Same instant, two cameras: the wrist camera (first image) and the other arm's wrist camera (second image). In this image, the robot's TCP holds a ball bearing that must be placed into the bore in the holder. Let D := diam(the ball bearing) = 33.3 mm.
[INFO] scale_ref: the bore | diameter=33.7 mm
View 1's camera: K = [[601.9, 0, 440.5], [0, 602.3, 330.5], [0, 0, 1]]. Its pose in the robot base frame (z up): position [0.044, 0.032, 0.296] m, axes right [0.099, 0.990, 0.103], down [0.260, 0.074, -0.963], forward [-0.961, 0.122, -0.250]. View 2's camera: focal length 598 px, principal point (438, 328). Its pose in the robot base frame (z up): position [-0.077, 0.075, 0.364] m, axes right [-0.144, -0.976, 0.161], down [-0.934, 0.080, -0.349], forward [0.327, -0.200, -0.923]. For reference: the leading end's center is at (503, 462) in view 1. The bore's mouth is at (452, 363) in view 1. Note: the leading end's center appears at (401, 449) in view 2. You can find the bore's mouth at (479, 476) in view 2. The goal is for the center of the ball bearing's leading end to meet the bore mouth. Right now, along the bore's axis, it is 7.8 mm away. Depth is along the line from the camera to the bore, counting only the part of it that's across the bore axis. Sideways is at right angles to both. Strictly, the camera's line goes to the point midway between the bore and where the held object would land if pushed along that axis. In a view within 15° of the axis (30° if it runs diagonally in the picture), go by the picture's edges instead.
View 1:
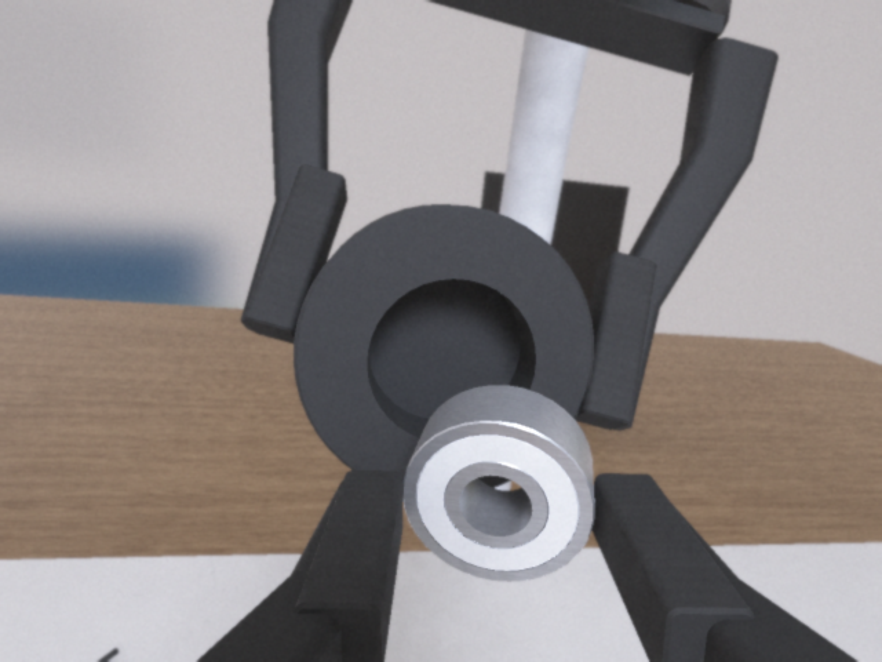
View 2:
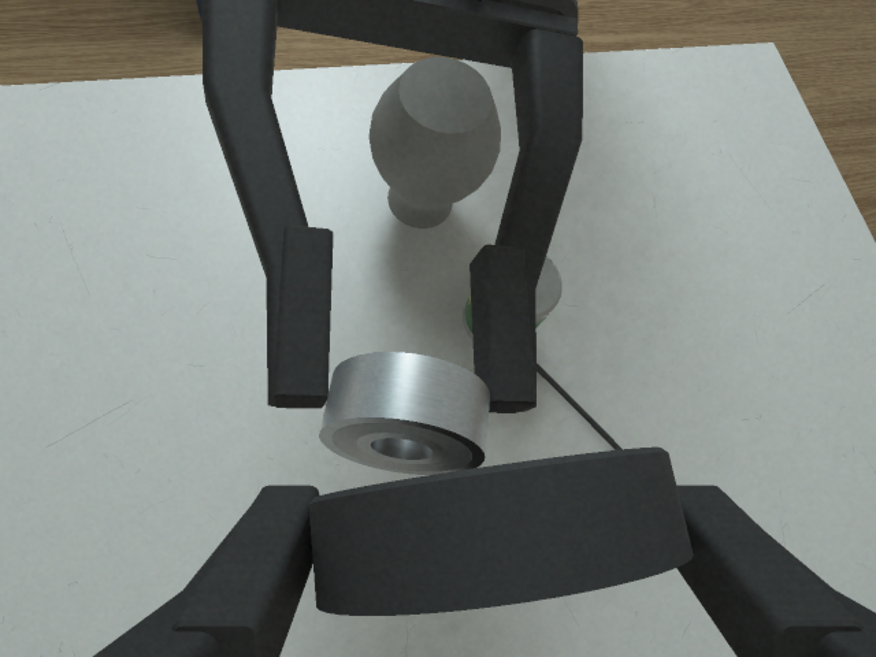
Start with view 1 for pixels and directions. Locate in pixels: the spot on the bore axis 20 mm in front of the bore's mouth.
(467, 395)
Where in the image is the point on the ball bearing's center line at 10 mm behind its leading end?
(497, 494)
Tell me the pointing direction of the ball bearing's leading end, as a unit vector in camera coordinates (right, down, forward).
[0.20, -0.36, 0.91]
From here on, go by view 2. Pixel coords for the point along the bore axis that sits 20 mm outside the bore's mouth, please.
(462, 364)
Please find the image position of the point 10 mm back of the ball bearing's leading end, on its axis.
(408, 403)
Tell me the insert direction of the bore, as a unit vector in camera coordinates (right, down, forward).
[0.14, 0.95, -0.28]
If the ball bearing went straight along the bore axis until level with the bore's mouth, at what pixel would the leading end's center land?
(406, 489)
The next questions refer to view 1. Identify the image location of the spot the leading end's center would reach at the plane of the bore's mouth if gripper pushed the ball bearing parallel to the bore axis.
(495, 446)
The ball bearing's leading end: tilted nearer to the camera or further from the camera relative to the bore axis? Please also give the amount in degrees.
nearer, 1.1 deg
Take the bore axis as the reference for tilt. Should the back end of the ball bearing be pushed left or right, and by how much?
Right, 19.8°
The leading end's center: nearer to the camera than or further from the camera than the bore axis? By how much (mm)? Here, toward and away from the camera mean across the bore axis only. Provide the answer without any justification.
further, 20.1 mm
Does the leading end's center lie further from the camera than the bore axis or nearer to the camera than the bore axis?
further
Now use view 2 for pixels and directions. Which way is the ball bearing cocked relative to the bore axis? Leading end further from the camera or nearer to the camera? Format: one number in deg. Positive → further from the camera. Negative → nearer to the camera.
-14.0
